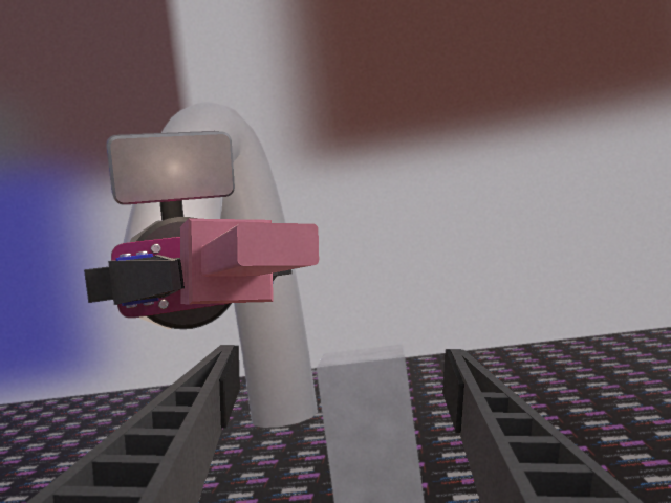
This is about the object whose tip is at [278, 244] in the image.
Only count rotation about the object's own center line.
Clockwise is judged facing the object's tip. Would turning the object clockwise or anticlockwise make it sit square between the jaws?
Anticlockwise

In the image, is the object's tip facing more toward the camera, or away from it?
Toward

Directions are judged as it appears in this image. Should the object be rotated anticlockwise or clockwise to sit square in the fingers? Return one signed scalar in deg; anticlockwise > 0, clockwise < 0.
7.2

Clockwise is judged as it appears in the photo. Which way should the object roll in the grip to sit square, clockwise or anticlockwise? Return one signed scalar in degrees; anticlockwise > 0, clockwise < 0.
7.2
